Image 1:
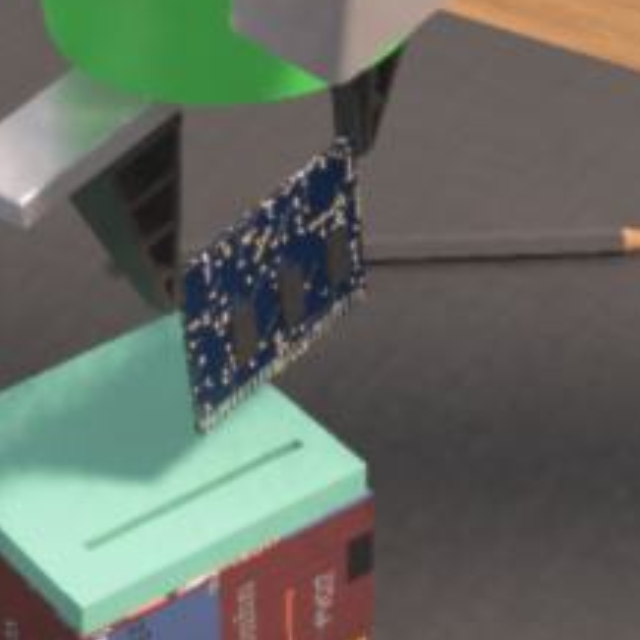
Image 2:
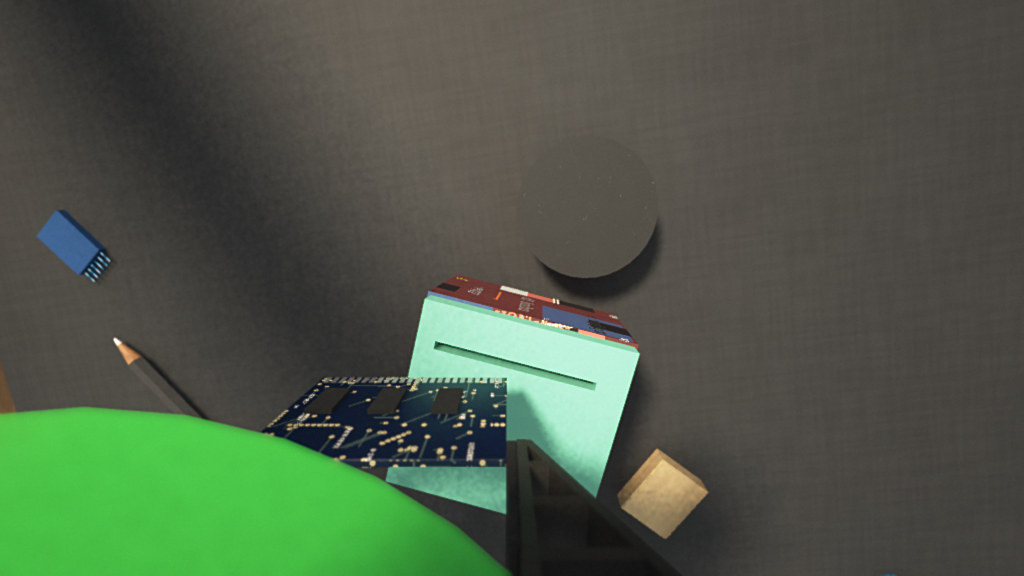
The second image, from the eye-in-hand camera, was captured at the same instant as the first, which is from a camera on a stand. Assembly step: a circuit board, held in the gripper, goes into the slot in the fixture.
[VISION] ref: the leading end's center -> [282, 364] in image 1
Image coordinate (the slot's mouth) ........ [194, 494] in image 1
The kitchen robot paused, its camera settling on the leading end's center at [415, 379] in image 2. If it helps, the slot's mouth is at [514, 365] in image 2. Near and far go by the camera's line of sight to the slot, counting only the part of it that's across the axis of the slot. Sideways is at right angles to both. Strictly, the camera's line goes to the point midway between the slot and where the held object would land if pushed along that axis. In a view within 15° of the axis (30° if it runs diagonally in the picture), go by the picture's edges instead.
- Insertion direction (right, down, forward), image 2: [0.07, -0.14, 0.99]
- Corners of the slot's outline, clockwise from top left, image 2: [435, 340], [596, 382], [594, 391], [433, 349]
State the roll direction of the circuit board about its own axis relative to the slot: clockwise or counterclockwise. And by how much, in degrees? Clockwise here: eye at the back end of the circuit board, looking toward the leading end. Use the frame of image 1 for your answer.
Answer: 14 deg counterclockwise
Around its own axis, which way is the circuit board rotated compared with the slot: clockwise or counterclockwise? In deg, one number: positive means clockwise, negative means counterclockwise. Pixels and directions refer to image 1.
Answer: -14
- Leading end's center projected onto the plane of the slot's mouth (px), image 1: [283, 427]
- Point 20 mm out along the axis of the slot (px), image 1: [191, 414]
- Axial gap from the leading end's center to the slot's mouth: 15.8 mm
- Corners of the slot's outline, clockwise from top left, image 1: [81, 544], [296, 438], [304, 445], [89, 551]
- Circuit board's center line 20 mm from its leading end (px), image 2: [396, 412]
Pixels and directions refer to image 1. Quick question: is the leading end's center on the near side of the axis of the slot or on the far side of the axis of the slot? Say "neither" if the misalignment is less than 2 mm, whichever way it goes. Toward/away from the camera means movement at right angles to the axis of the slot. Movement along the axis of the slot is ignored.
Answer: Far side
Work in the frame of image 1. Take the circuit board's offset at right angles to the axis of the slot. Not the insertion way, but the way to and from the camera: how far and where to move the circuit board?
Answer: 19.2 mm closer to the camera
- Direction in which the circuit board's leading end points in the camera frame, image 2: [-0.01, -0.16, 0.99]
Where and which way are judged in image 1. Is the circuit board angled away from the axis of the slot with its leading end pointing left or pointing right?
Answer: Right
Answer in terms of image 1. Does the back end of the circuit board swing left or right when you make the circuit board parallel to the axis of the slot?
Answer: Right
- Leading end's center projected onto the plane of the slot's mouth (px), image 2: [430, 361]
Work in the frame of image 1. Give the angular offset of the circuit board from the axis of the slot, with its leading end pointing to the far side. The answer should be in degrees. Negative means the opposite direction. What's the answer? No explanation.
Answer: +3
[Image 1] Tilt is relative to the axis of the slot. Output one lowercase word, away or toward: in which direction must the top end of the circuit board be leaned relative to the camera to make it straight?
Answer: away
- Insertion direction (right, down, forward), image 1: [0.03, 0.76, 0.65]
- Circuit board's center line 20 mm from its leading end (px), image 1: [274, 286]
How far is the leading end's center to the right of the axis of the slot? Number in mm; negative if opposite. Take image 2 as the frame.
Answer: -23.6
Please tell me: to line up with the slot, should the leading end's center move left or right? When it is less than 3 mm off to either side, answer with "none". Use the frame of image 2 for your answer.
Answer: Right
